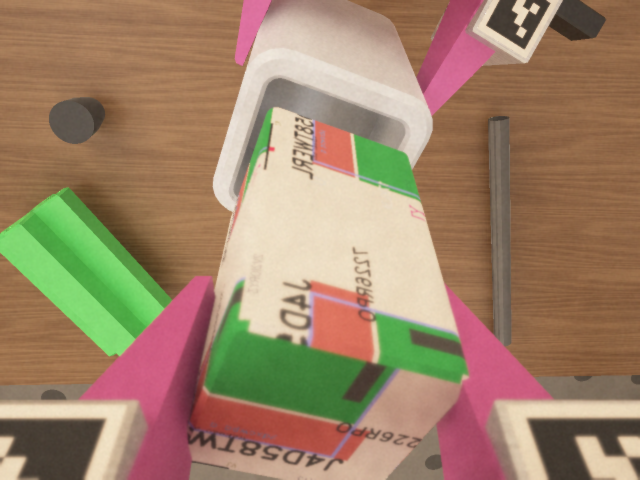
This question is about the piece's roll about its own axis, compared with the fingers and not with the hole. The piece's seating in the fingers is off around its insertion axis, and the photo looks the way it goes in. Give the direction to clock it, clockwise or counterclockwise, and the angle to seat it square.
counterclockwise, 21°
